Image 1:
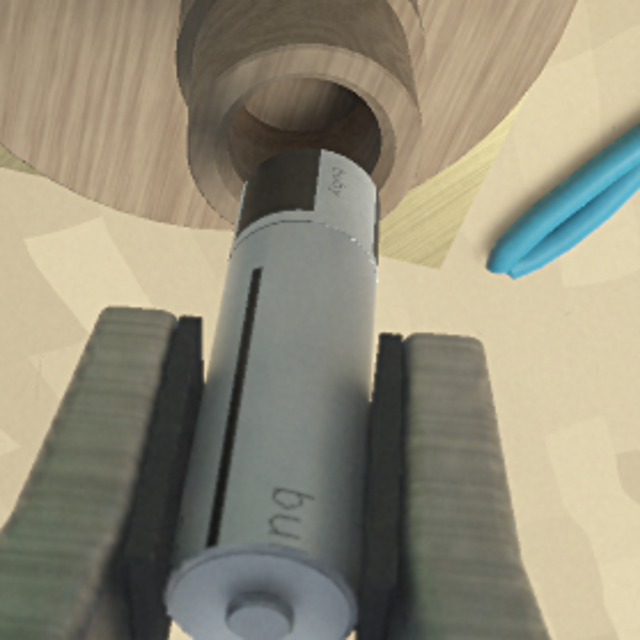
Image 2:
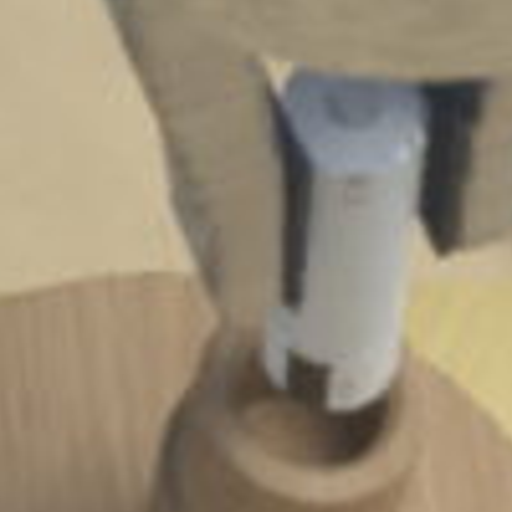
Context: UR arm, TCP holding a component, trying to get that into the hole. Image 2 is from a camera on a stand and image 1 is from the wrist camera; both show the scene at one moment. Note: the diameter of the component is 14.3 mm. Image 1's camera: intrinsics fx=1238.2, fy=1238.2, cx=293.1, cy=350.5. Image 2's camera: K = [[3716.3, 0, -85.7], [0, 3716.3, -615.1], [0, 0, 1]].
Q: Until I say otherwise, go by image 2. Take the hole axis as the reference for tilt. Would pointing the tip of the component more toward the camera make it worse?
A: No
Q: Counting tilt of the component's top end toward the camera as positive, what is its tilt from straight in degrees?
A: 3.3°
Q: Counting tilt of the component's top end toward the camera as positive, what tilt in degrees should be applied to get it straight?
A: -3.3°
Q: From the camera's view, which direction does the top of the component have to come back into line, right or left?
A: Right
